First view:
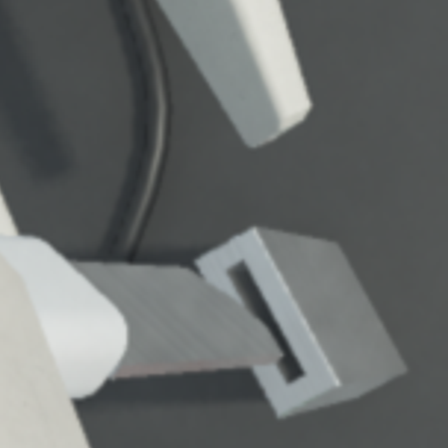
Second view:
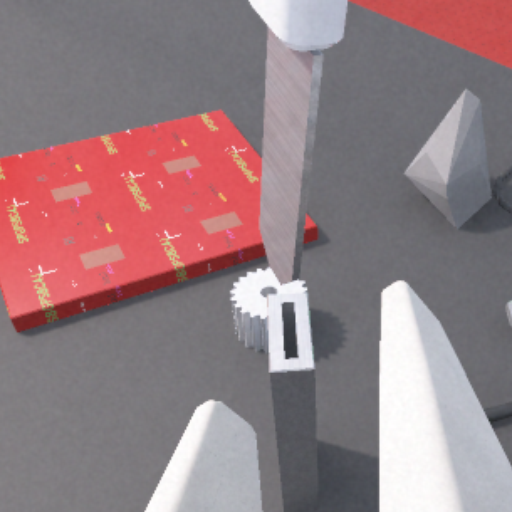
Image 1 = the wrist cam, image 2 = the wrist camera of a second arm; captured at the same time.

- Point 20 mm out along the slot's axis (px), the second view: (286, 276)
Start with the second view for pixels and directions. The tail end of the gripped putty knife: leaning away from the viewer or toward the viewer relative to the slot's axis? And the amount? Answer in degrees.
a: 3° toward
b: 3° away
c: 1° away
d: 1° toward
a
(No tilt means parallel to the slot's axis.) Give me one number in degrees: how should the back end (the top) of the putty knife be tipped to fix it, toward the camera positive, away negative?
-3°
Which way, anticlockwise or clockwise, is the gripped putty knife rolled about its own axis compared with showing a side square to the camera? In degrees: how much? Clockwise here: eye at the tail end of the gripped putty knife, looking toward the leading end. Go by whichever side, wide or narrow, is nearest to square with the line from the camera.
26° anticlockwise
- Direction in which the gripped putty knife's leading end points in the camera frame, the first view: [0.49, 0.03, 0.87]
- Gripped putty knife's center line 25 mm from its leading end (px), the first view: (187, 315)
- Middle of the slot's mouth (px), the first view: (265, 321)
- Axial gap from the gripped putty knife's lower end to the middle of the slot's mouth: 20.6 mm
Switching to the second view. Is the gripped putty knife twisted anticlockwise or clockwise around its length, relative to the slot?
Anticlockwise
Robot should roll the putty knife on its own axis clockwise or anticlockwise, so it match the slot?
clockwise
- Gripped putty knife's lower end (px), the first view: (248, 315)
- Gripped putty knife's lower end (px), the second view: (277, 275)
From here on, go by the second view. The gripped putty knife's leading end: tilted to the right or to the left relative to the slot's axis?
Left
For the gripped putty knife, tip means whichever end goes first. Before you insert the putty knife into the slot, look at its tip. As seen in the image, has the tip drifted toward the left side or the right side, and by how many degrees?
The left side, 6 degrees
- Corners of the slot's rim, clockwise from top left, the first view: (224, 269), (243, 258), (306, 375), (287, 385)
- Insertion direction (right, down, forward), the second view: [-0.05, 0.68, 0.73]
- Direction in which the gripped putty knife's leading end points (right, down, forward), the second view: [-0.16, 0.64, 0.75]
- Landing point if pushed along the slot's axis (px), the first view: (277, 314)
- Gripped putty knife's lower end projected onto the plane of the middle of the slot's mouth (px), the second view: (281, 330)
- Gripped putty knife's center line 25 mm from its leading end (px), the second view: (282, 199)
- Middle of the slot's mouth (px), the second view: (289, 329)
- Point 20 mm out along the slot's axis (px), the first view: (236, 322)
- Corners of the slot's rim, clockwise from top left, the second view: (281, 302), (294, 302), (298, 358), (284, 359)
